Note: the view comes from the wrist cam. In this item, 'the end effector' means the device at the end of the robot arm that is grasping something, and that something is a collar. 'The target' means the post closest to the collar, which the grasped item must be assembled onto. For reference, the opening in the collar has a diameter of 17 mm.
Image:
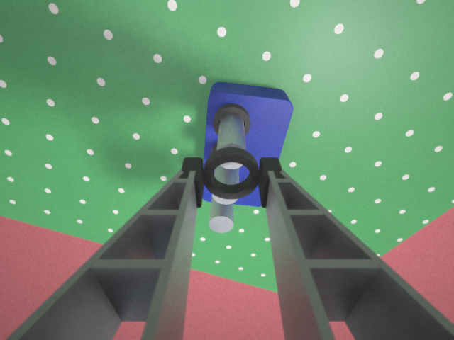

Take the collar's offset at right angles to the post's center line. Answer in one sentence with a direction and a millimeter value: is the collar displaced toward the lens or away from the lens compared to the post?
It is displaced 4 mm toward the lens.
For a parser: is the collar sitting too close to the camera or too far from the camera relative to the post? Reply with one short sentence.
It is too close to the camera.
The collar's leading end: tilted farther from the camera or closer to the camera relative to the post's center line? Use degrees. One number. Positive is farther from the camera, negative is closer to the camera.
0
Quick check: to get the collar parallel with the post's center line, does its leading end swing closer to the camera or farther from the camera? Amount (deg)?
0 degrees
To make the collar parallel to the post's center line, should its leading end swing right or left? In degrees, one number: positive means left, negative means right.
-1
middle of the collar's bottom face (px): (231, 170)
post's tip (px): (231, 156)
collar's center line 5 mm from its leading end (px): (231, 176)
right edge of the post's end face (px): (246, 157)
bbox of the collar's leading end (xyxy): [204, 146, 258, 190]
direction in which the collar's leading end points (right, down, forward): [0.00, -0.59, 0.81]
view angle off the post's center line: 33 degrees
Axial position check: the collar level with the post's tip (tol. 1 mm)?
no
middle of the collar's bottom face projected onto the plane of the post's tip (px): (231, 149)
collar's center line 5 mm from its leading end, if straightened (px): (230, 176)
